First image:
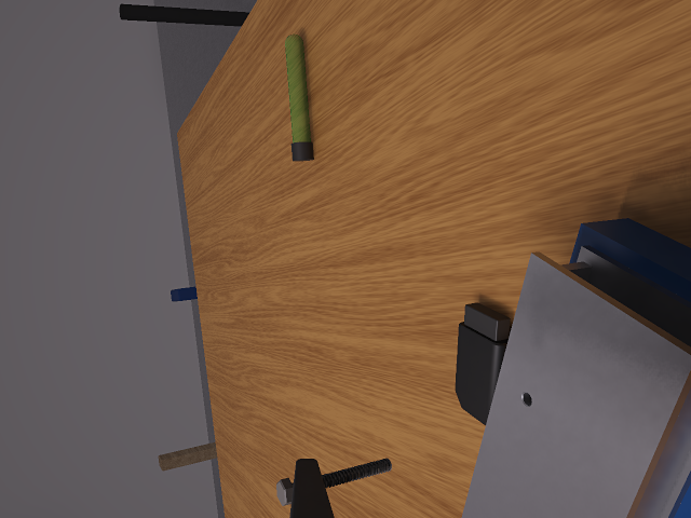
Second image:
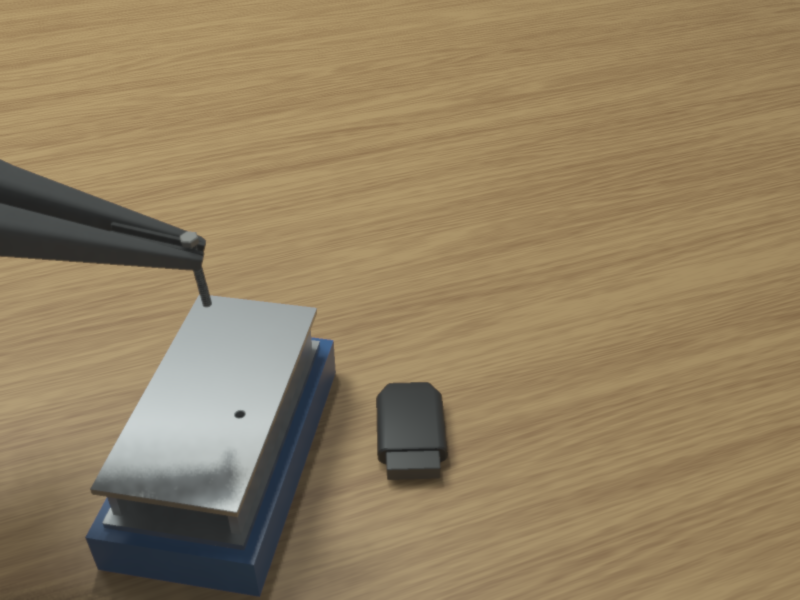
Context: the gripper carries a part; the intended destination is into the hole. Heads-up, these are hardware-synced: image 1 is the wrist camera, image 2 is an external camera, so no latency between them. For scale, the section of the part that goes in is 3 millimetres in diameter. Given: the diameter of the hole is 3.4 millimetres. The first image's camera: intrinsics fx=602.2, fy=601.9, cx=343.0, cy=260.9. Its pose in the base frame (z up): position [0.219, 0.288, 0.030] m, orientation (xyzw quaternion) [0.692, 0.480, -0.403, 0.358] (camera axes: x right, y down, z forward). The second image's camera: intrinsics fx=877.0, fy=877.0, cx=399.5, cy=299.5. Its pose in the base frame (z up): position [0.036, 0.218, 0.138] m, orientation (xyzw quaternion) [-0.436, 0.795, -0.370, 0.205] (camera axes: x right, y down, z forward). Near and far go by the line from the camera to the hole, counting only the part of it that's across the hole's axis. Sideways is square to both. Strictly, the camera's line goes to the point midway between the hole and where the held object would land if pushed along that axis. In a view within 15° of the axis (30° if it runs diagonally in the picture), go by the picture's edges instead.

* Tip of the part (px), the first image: [388, 464]
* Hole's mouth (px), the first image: [526, 399]
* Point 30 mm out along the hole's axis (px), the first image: [429, 424]
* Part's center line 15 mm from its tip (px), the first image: [329, 480]
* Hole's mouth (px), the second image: [239, 414]
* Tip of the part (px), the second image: [207, 304]
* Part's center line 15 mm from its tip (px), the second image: [197, 266]
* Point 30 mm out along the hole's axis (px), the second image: [228, 347]
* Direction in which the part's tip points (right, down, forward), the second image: [0.05, 0.73, 0.69]
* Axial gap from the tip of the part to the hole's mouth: 43.8 mm
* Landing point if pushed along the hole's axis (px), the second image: [226, 405]
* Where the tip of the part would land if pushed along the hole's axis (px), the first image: [538, 421]
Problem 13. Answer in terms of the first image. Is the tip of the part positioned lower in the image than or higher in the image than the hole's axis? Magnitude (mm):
Lower, 6.0 mm
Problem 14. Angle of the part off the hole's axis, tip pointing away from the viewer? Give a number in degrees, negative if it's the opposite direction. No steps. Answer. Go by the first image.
4.2
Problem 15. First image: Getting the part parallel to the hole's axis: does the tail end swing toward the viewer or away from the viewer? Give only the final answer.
Away
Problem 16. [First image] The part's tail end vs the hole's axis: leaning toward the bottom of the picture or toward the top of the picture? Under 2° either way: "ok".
ok
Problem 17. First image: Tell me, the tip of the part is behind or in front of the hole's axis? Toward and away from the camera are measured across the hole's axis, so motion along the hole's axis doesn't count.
In front
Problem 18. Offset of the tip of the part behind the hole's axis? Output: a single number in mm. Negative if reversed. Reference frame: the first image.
-1.5
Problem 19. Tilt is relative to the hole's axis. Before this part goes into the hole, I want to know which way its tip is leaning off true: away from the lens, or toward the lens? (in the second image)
Away from the lens
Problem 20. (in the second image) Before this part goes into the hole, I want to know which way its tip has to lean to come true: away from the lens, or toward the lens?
Toward the lens
